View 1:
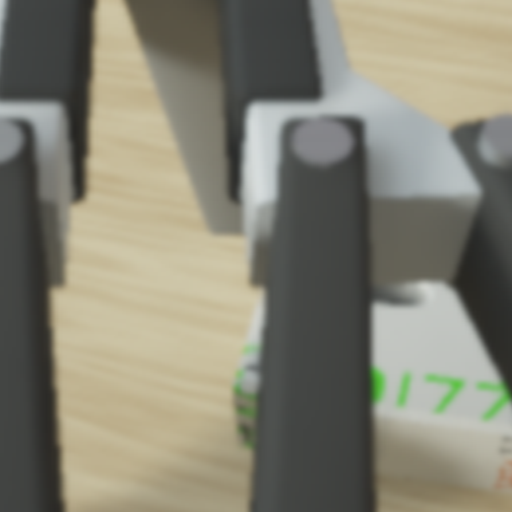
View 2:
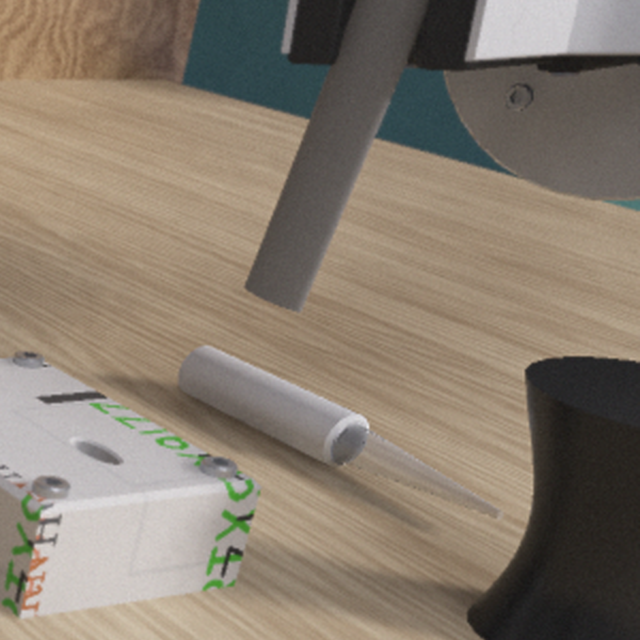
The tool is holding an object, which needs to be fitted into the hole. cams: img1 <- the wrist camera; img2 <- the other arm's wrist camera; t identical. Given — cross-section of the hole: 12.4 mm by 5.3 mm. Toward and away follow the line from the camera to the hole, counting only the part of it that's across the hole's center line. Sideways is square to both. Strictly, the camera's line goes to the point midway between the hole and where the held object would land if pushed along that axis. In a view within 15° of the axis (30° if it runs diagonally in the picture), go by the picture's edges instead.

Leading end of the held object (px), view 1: [248, 223]
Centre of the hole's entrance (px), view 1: [390, 289]
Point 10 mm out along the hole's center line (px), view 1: [393, 253]
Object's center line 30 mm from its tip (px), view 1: [195, 62]
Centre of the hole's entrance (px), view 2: [96, 450]
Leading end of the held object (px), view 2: [272, 299]
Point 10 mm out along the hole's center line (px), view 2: [107, 399]
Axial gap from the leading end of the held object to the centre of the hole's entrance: 32.7 mm
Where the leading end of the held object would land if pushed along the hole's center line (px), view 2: [225, 479]
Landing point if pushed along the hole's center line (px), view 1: [258, 351]

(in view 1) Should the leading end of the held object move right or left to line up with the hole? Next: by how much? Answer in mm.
Right, 19.9 mm

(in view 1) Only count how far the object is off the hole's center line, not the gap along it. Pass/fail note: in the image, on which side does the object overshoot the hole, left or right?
Left

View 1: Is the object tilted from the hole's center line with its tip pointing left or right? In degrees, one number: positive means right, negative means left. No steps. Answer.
8

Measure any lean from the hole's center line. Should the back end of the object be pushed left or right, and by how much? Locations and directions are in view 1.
Right, 8°

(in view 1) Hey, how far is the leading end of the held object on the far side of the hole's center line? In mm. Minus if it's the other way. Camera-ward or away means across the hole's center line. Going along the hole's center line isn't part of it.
-11.1

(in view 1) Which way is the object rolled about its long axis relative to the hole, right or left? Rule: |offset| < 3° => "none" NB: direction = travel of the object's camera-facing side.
Right

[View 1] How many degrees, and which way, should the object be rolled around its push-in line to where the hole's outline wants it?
18° clockwise.
